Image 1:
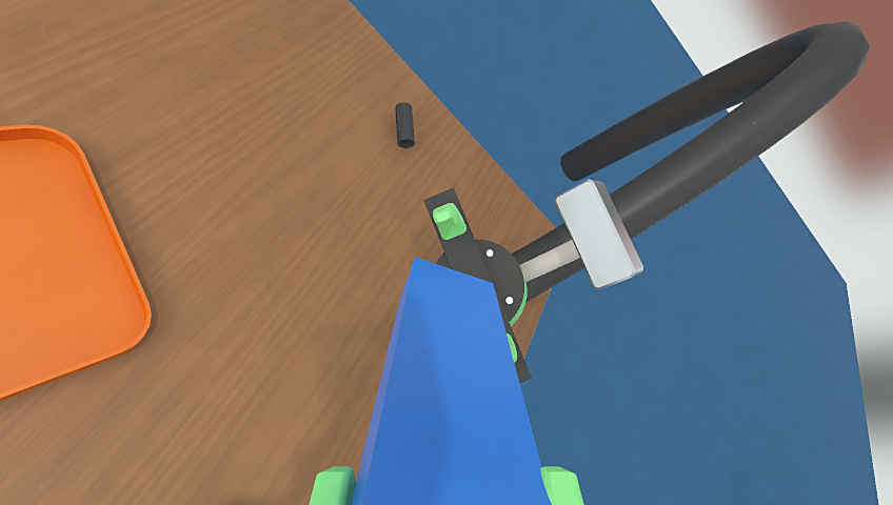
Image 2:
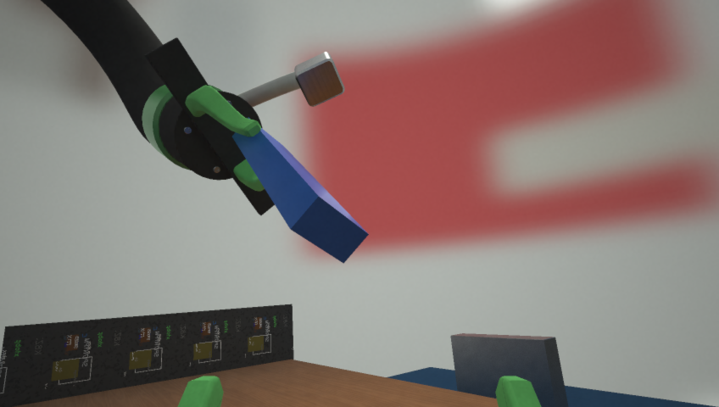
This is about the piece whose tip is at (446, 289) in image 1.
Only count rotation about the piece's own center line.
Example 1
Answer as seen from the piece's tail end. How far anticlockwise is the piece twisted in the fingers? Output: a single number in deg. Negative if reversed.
-20
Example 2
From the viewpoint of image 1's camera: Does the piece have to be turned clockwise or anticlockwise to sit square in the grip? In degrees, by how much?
anticlockwise, 20 deg
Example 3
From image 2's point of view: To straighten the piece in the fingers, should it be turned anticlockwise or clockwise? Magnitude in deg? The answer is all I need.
clockwise, 20 deg
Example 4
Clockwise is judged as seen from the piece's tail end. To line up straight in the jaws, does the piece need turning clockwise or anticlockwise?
anticlockwise
